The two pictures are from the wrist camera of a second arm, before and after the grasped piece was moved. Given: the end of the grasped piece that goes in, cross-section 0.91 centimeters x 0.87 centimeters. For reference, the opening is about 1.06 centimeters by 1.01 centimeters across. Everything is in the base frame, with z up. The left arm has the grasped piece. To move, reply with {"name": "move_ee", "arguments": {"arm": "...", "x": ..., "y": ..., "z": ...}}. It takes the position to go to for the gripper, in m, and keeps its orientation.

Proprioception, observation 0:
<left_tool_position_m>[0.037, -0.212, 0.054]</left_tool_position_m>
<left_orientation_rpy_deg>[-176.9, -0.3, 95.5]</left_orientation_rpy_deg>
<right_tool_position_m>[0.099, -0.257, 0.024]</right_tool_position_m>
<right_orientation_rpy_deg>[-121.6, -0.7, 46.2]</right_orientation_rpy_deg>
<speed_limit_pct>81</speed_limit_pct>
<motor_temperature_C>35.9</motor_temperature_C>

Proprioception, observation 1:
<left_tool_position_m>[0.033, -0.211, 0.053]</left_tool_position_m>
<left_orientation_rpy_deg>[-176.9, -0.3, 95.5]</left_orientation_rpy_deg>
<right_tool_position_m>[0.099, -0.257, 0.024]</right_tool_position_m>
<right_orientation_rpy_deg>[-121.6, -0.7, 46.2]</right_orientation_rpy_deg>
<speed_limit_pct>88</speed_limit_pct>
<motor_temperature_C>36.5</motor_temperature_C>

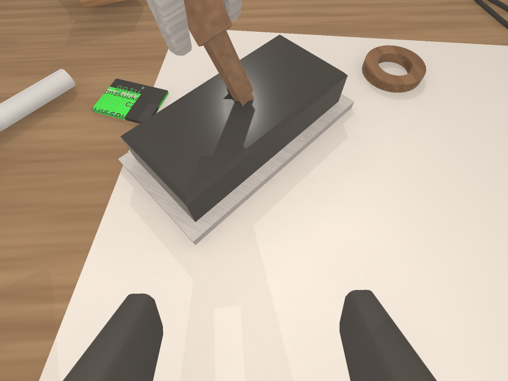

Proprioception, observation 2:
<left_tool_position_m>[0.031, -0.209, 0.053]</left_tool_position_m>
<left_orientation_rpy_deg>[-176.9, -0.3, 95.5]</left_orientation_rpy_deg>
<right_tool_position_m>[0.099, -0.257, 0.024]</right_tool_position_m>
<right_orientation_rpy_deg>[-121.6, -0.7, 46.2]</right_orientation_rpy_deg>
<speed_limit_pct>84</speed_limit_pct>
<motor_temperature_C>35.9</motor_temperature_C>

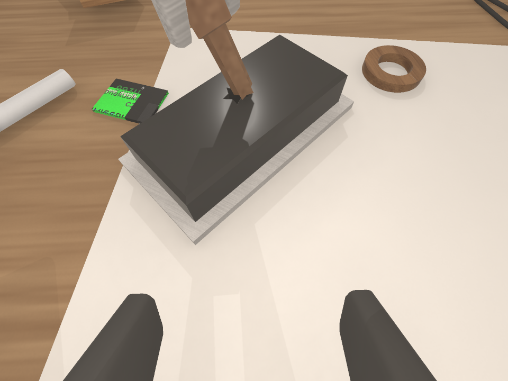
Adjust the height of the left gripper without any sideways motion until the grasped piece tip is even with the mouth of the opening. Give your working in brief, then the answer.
Now at [0.031, -0.209, 0.053]
Move by [0.000, 0.000, -0.002]
x: 0.031 + 0.000 = 0.031
y: -0.209 + 0.000 = -0.209
z: 0.053 - 0.002 = 0.051
Answer: {"name": "move_ee", "arguments": {"arm": "left", "x": 0.031, "y": -0.209, "z": 0.051}}
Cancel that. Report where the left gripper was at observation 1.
[0.033, -0.211, 0.053]
